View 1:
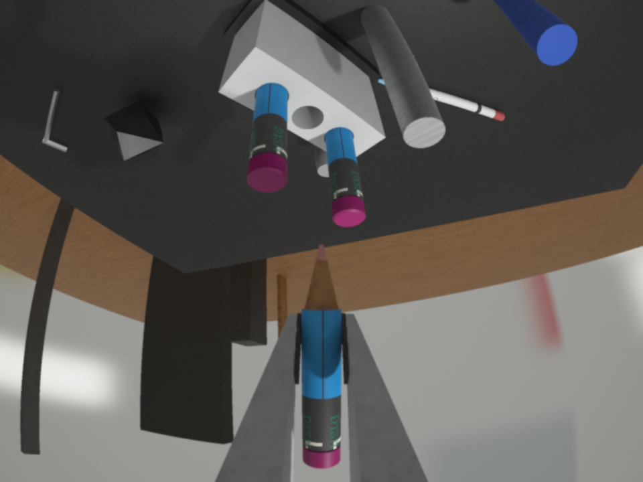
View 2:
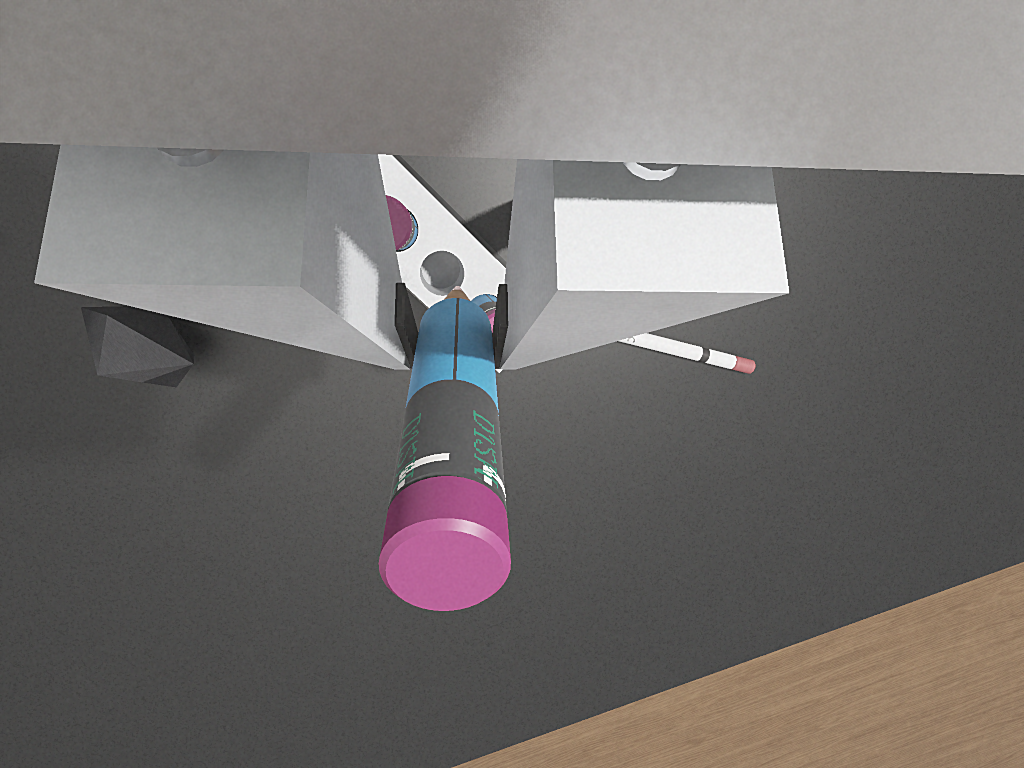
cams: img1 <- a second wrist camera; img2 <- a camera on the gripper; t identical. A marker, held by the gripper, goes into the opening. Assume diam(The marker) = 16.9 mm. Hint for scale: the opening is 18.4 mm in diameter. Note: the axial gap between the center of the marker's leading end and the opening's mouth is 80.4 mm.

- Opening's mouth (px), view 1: (307, 117)
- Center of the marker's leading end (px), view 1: (321, 244)
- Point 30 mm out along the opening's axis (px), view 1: (309, 156)
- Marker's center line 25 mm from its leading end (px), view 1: (321, 303)
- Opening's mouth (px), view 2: (442, 273)
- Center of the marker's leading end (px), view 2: (457, 288)
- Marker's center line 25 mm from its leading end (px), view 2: (455, 327)
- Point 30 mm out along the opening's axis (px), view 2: (443, 277)
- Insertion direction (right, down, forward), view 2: [-0.14, -0.24, 0.96]
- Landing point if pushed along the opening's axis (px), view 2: (449, 273)
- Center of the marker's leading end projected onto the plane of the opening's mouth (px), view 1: (312, 117)

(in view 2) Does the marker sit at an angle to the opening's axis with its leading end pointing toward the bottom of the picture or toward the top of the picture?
Up

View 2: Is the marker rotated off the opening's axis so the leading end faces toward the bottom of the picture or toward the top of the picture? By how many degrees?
17° up

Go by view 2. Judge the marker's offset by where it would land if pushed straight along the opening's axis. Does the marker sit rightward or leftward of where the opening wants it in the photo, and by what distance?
Rightward, 2.9 mm

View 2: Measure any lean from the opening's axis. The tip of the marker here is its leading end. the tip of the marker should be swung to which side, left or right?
left

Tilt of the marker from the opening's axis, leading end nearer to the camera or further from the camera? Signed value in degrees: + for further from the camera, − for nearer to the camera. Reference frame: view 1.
-17

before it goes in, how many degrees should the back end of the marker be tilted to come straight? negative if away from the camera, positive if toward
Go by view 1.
+17°
